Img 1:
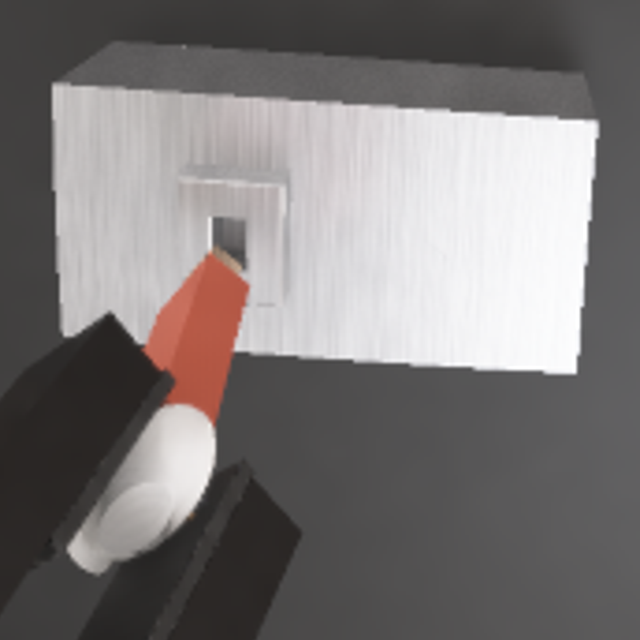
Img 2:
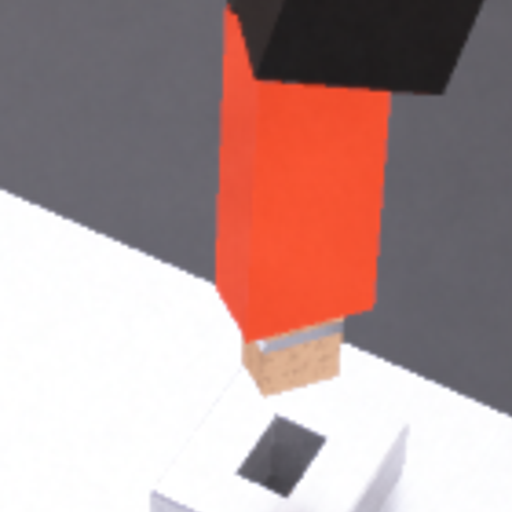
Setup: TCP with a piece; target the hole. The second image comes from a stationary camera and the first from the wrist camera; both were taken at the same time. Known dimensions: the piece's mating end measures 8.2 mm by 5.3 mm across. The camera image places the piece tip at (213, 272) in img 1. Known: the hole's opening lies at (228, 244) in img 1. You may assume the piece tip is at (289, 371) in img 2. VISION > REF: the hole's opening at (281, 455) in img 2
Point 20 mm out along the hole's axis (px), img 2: (294, 320)
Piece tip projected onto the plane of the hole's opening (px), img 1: (228, 244)
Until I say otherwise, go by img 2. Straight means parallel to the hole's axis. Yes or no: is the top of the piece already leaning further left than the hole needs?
yes
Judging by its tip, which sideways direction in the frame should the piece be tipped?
Left
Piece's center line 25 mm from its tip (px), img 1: (187, 349)
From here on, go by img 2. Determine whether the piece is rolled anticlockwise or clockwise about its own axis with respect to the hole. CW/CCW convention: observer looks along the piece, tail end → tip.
Clockwise
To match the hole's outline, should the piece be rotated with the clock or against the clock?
against
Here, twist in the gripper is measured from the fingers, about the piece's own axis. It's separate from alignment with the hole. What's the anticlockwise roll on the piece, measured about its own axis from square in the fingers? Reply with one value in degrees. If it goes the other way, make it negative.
12
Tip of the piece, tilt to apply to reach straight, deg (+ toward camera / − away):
-5°
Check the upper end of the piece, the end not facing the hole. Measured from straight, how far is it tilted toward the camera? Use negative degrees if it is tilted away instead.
-5°
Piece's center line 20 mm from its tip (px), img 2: (298, 216)
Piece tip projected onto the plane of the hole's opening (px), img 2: (281, 455)
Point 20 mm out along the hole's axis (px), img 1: (203, 289)
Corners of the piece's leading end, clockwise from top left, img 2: (242, 364), (315, 343), (336, 378), (263, 399)
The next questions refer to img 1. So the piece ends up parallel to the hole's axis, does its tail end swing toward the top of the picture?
Yes
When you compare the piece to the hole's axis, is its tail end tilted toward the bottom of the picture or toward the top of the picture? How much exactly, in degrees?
4 degrees down
